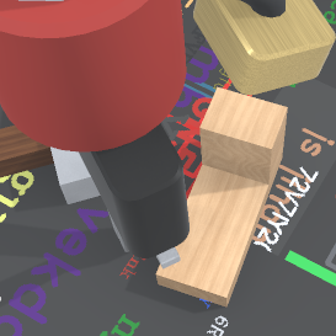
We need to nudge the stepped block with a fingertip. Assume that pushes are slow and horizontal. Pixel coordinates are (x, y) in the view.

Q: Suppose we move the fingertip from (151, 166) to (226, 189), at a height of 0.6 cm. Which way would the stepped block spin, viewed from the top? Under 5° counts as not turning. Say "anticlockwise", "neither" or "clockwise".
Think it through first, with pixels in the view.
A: In the view, it goes mostly right.
The center of mass is at (231, 180). Projected to the push's height, it's at (231, 191).
The push's line passes through the center of mass.
Pushing right, through the center of mass, slides it with almost no turn.
Answer: neither
